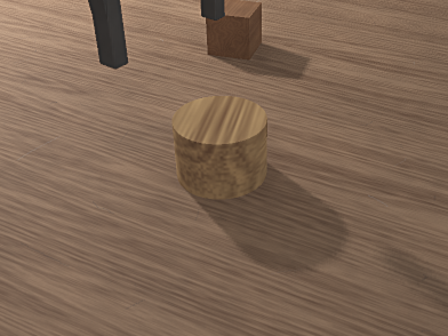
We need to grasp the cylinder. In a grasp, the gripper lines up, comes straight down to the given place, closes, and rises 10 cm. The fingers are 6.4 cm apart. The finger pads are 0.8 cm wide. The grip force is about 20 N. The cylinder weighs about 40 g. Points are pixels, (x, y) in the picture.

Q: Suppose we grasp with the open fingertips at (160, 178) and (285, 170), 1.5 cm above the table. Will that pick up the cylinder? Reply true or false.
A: false
